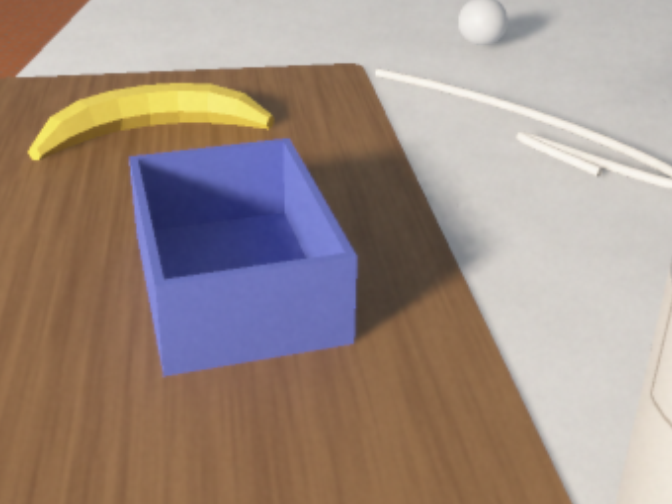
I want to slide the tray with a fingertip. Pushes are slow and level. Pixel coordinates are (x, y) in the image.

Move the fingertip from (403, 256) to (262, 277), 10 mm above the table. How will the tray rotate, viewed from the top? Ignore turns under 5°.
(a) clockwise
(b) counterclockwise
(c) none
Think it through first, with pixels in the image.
In the image, it goes mostly left.
The center of mass is at (234, 253). Projected to the push's height, it's at (234, 265).
The push's line passes below the center of mass.
Pushing left, below the center of mass, turns it clockwise.
Answer: a
